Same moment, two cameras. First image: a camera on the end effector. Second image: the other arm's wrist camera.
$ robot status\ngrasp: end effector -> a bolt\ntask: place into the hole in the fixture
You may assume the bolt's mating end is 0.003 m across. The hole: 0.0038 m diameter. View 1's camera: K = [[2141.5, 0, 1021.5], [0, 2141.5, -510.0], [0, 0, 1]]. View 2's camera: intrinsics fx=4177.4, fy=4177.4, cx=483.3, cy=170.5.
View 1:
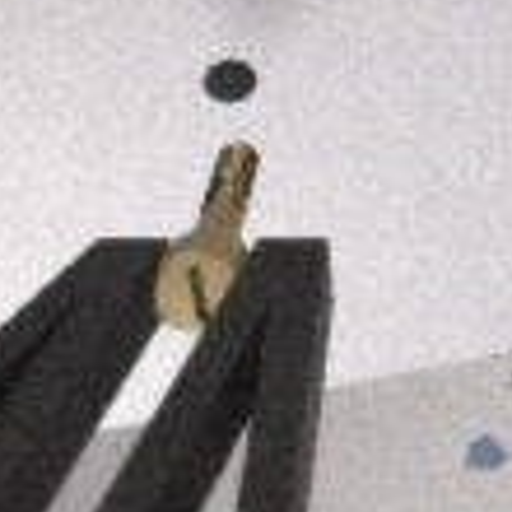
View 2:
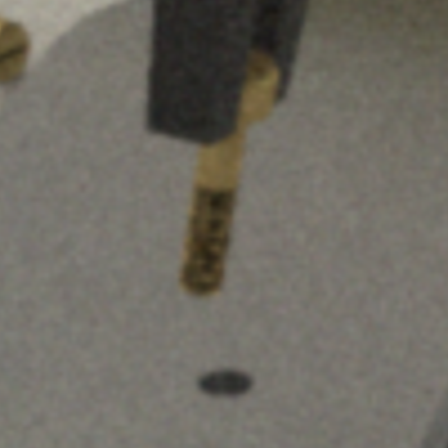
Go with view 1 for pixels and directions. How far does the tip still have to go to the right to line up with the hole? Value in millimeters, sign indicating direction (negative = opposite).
-2

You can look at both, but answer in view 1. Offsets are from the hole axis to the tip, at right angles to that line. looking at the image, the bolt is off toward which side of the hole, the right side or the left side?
the right side

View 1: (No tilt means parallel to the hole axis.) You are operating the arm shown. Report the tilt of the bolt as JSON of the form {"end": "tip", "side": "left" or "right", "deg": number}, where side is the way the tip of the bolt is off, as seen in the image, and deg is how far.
{"end": "tip", "side": "right", "deg": 2}

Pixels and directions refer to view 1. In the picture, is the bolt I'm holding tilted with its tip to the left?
No

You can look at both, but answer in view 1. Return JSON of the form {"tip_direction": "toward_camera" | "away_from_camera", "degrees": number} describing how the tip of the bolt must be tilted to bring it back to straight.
{"tip_direction": "toward_camera", "degrees": 9}

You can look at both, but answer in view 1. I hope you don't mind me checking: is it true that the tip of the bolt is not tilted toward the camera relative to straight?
Yes

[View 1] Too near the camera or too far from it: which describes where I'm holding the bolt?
Too far from it.

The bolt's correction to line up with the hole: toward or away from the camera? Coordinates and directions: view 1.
Toward
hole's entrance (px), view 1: (230, 81)
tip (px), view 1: (238, 161)
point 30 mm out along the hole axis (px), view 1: (161, 381)
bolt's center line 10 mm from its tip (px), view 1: (215, 236)
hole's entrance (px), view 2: (225, 383)
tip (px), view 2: (199, 286)
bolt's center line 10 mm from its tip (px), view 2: (220, 155)
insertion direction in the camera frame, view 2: [-0.02, 0.89, 0.45]
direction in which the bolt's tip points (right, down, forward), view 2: [-0.17, 0.86, 0.48]
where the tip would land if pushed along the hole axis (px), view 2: (200, 390)
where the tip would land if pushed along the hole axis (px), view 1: (252, 93)
